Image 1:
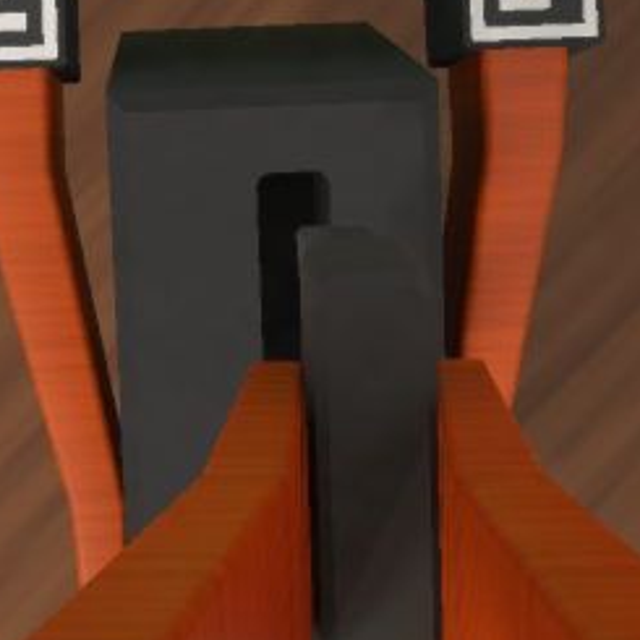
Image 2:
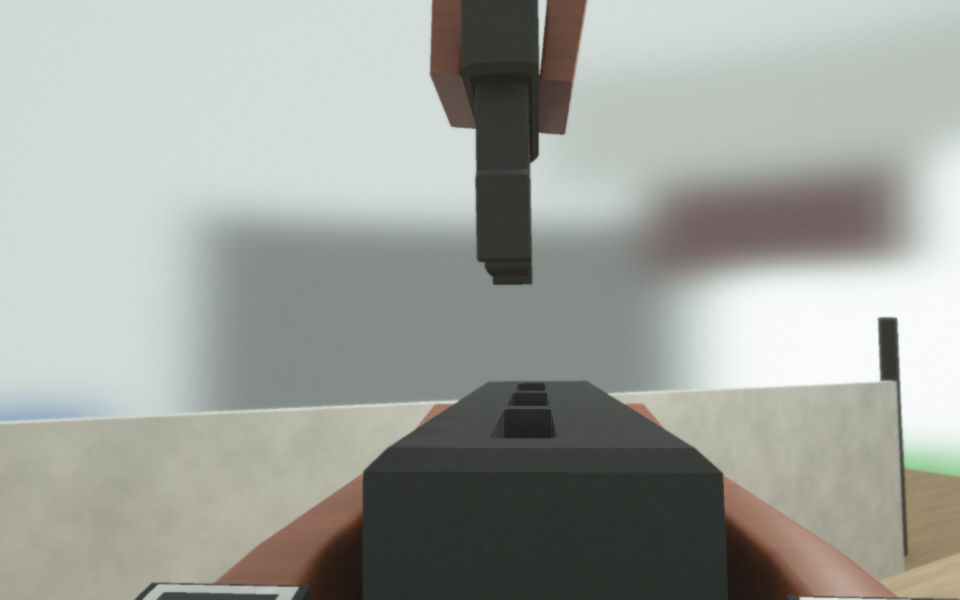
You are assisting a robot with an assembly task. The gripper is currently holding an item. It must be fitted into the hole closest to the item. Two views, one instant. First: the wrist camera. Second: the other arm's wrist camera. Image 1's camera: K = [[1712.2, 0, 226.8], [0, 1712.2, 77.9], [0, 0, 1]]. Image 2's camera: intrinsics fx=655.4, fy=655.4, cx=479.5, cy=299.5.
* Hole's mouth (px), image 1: [298, 342]
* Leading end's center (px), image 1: [336, 391]
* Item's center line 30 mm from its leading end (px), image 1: [371, 501]
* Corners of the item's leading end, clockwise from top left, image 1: [296, 226], [365, 223], [374, 552], [307, 555]
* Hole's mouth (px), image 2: [525, 420]
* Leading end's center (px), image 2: [509, 273]
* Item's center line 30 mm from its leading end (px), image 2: [506, 79]
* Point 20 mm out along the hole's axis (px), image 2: [523, 287]
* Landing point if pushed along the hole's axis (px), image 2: [511, 421]
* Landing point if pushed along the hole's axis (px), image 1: [316, 332]
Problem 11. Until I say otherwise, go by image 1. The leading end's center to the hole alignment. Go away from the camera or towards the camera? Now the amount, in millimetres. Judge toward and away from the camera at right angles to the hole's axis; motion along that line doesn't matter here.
Away, 1 mm
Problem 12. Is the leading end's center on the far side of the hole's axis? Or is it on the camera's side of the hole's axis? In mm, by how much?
Camera's side, 1 mm
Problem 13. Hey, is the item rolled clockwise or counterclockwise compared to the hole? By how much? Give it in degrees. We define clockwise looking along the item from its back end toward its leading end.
0 degrees
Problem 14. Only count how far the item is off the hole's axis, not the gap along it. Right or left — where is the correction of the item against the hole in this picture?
Left
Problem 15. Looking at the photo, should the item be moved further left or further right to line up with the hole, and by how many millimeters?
Further left, 2 mm
